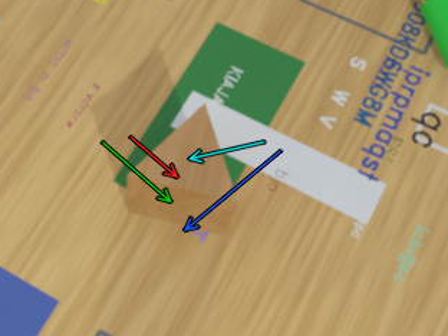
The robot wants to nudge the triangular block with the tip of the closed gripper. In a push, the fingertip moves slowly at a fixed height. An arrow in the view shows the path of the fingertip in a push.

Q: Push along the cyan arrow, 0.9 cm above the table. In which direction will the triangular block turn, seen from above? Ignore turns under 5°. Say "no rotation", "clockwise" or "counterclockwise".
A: counterclockwise

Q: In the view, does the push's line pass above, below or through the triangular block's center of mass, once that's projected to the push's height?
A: Above it

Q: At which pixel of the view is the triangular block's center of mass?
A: [186, 179]

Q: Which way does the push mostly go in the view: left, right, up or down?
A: left
